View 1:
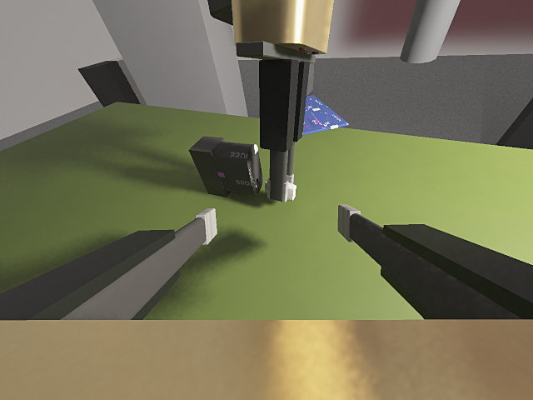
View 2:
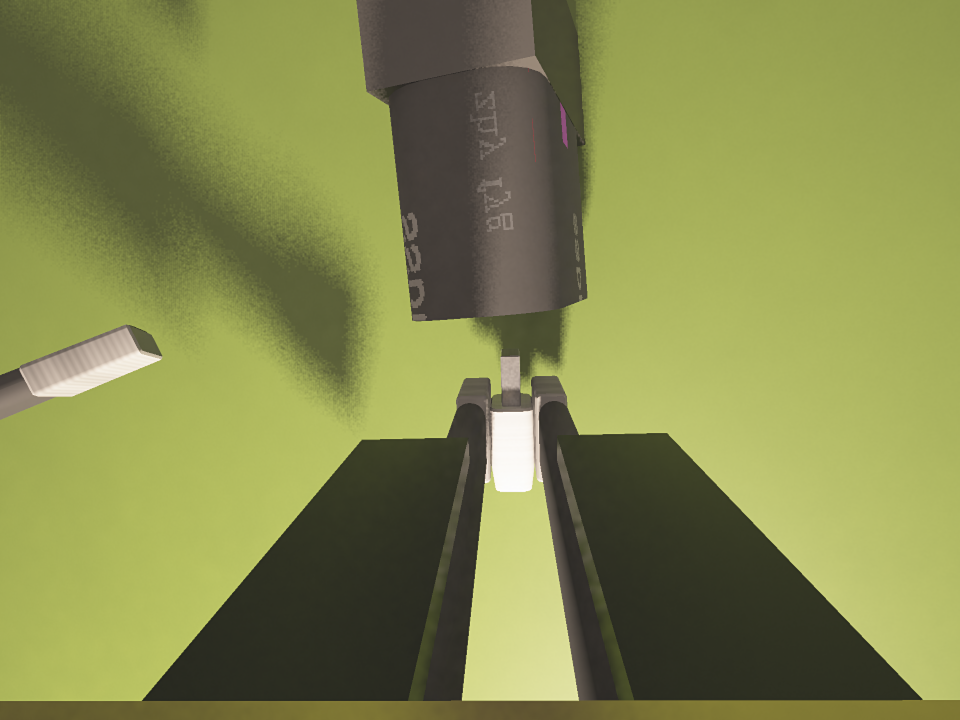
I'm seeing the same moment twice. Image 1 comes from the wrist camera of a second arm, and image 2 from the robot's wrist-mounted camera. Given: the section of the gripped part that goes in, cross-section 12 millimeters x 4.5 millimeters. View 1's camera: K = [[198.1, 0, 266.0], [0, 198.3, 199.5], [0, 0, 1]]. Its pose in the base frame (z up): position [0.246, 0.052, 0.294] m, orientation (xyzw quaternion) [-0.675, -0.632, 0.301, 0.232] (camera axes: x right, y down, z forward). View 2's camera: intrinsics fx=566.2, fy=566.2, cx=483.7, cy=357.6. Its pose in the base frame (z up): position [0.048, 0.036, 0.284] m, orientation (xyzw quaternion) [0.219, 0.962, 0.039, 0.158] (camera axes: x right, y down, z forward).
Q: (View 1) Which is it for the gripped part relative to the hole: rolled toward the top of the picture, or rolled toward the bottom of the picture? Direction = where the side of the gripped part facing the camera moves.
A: up
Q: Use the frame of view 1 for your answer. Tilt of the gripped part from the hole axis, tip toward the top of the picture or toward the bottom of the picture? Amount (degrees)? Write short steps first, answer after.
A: Tip at [265, 186]
30 mm back along its center line: [292, 192]
If it were straight, that would be at [292, 190]
The difference has a component of 1.6 px toward the bottom of the picture
At about 0.98 px/mm, that's 1.6 / 0.98 = 1.6 mm
Its back end leans asin(1.6 / 30) = 3° that way, so its tip points toward the top of the picture
Answer: 3 degrees up
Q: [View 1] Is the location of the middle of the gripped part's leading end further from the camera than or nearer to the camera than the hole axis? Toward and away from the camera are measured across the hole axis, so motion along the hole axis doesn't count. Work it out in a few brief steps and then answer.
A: View 1: tip at [265, 186], hole at [257, 183]
View 2: tip at [510, 352], hole at [523, 304]
Let g be the gap along the axis, d the offset away from view 1's camera, and s the offset downward in view 1
s ≈ 2.1 mm
In view 1 it looks 9.0 mm out along the axis: 0.93 g + 0.37 d = 9.0
In view 2 it looks -4.1 mm across the axis (right is positive): 0.86 d - 0.52 s = -4.1
Solving: g = 11.1 mm, d = -3.5 mm
Answer: nearer
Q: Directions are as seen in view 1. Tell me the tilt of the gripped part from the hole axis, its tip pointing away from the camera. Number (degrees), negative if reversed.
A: 2
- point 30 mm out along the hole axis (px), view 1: [283, 187]
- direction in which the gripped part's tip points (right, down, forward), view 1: [-0.91, -0.23, 0.35]
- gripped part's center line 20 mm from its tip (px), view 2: [512, 432]
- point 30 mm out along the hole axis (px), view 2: [533, 426]
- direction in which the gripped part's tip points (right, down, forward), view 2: [-0.04, -0.99, -0.16]
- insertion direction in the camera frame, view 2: [-0.09, -0.99, -0.12]
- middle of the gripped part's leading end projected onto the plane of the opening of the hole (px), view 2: [505, 305]
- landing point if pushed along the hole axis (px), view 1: [256, 184]
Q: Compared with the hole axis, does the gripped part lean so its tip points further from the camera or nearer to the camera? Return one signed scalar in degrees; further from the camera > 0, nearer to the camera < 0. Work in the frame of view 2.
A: -2
